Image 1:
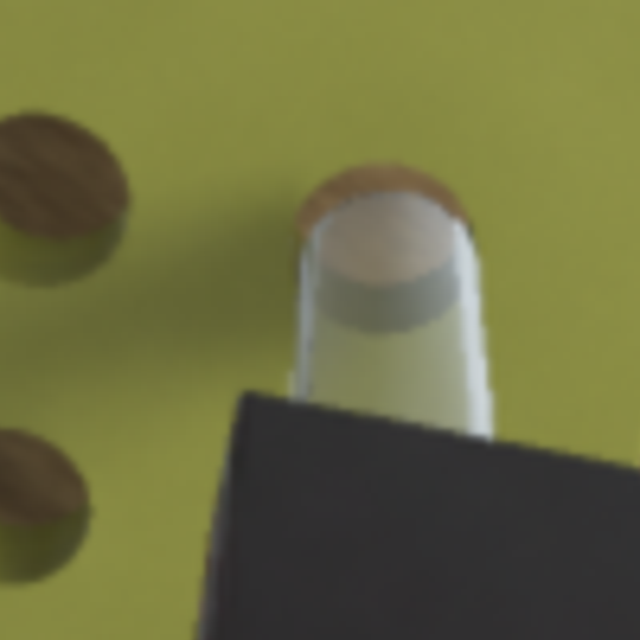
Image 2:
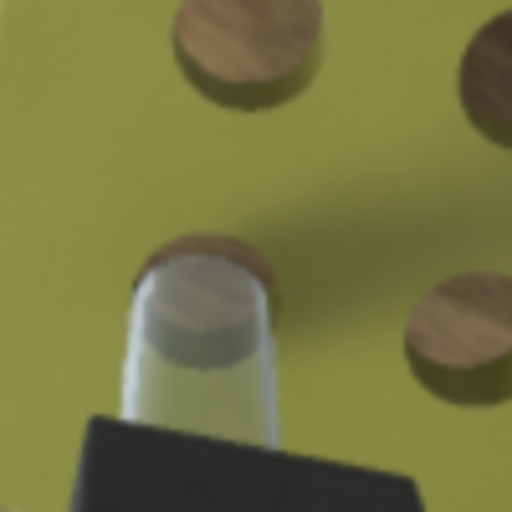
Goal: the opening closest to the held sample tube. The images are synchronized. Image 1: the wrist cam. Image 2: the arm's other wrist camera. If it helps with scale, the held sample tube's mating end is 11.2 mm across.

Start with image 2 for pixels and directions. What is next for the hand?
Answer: It's lined up and straight, so slide it straight in.
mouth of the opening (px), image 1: [382, 250]
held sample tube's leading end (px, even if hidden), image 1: [388, 265]
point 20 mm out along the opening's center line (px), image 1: [381, 391]
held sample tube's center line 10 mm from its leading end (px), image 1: [389, 334]
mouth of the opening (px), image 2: [206, 302]
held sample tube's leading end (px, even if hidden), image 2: [200, 314]
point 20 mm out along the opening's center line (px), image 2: [206, 415]
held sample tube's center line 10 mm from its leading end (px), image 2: [200, 368]
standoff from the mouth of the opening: 2 mm
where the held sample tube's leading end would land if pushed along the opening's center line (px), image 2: [200, 301]
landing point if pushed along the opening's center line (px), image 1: [388, 250]
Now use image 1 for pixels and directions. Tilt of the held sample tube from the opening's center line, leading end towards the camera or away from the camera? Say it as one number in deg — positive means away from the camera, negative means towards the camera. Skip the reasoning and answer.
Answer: 0.0
